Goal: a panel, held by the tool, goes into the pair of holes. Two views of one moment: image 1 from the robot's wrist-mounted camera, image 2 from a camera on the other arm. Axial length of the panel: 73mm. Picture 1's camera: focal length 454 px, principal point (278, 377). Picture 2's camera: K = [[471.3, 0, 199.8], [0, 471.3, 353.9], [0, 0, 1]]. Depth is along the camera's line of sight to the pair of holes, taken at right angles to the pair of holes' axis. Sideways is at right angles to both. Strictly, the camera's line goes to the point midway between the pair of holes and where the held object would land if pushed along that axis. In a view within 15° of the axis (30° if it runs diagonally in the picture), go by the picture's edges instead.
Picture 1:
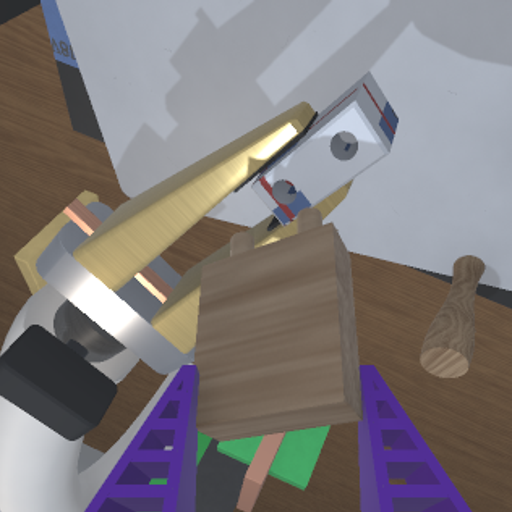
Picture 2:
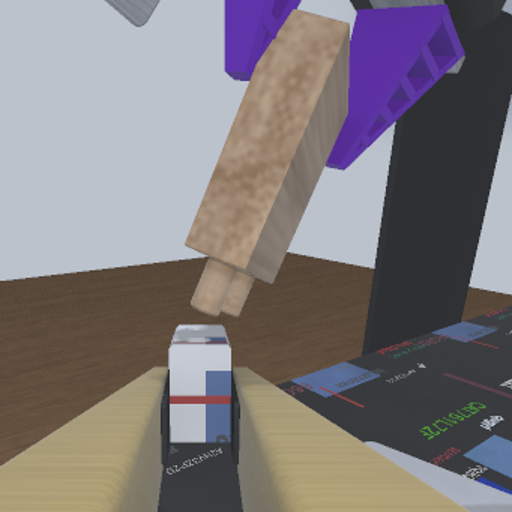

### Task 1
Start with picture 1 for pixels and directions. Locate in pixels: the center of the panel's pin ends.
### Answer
(275, 227)

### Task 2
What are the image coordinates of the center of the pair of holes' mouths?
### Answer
(312, 170)

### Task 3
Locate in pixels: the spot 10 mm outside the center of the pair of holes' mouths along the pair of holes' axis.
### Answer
(305, 184)

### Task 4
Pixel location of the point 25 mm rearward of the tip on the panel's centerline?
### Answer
(274, 286)

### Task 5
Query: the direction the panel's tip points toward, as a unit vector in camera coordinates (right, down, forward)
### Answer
[0.00, -0.91, 0.42]

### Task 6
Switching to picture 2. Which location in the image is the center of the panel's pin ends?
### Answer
(215, 311)

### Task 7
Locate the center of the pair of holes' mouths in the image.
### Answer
(197, 333)

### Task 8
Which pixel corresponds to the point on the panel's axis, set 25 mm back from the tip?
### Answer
(249, 233)

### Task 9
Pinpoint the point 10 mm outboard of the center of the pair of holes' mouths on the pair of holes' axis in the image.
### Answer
(197, 304)

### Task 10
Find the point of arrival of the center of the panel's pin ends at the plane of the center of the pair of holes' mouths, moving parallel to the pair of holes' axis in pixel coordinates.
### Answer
(215, 343)

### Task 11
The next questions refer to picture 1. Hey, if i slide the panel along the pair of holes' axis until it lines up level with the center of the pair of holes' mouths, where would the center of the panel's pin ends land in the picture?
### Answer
(282, 214)

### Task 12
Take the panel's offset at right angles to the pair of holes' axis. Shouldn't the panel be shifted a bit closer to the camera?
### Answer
Yes

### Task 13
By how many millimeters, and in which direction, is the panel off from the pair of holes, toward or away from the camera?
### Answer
19.8 mm away from the camera

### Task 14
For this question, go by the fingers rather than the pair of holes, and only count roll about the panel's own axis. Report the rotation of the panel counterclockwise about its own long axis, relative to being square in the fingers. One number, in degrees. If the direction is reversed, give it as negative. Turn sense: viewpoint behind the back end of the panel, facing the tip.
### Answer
26

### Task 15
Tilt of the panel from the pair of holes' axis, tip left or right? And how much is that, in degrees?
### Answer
21 deg left

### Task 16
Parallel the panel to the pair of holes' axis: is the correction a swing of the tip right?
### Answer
Yes

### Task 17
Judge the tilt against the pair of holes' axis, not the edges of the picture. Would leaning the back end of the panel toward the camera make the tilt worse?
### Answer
No

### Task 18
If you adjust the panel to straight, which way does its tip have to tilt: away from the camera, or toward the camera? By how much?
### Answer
Away from the camera, 9 degrees

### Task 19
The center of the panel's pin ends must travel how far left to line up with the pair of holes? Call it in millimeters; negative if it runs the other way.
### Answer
-2.2

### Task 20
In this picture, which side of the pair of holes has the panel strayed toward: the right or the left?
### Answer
It has strayed toward the left.

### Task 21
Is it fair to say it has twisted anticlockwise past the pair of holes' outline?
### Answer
No

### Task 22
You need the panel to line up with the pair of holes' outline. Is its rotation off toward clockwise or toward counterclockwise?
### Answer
It's off toward clockwise.
